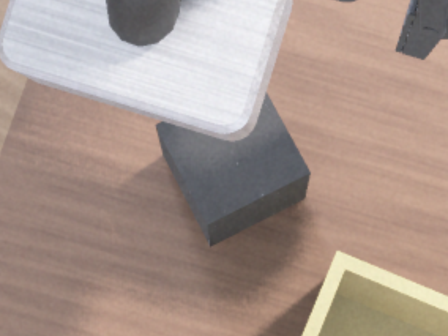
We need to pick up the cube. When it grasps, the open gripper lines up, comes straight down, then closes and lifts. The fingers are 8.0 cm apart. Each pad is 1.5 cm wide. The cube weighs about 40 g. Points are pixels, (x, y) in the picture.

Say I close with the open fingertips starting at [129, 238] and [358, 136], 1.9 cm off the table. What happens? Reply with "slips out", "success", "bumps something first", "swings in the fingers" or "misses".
success
